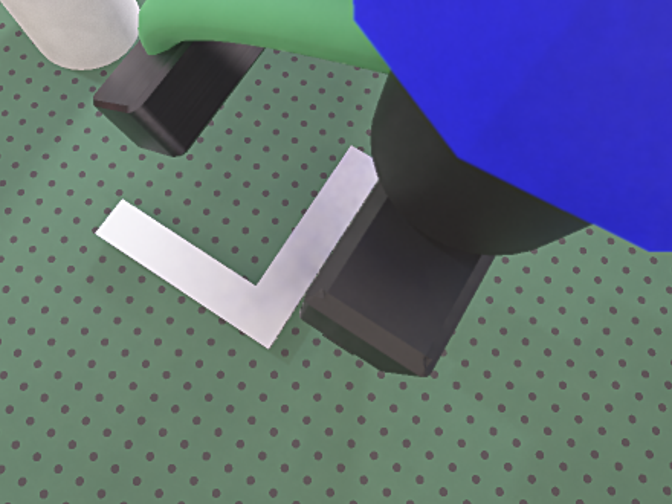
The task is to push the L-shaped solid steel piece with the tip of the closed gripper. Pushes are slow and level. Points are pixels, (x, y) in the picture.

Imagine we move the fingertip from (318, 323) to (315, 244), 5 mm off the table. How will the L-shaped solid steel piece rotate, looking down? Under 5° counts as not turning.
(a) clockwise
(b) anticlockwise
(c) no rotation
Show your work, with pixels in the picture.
In the picture, it goes mostly up.
The center of mass is at (255, 252).
The push's line passes right of the center of mass.
Pushing up, right of the center of mass, turns it counterclockwise.
Answer: b
